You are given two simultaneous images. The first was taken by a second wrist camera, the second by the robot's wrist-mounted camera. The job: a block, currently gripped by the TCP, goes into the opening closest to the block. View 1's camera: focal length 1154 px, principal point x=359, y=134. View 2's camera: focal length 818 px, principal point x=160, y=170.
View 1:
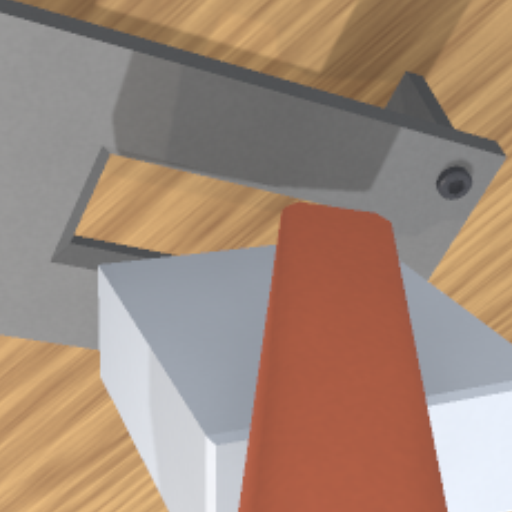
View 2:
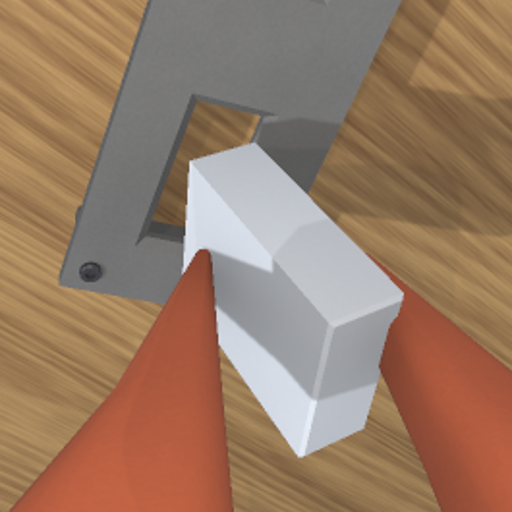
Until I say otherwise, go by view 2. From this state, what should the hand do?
Tilt the block's tail end 18 degrees left and 12 degrees to the near side, pivoting on its leading end. Twist it 18 degrees clockwise, as seen from its tail end. Then push it straight in.
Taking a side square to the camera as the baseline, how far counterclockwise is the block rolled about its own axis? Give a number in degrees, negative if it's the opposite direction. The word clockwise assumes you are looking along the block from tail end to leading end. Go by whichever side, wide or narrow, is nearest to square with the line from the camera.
-32
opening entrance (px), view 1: x=217, y=235
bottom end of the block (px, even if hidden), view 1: x=235, y=300
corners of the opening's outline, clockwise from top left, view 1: x=112, y=162, x=354, y=219, x=308, y=298, x=71, y=252
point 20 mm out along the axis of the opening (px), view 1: x=248, y=348
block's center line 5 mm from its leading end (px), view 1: x=249, y=316
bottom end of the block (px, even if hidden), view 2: x=214, y=218
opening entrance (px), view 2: x=204, y=183
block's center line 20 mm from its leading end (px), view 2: x=272, y=288
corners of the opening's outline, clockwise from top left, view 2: x=198, y=104, x=266, y=121, x=209, y=253, x=146, y=241
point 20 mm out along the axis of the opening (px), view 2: x=220, y=243
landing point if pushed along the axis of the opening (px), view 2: x=204, y=183
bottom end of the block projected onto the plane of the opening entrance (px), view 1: x=217, y=234
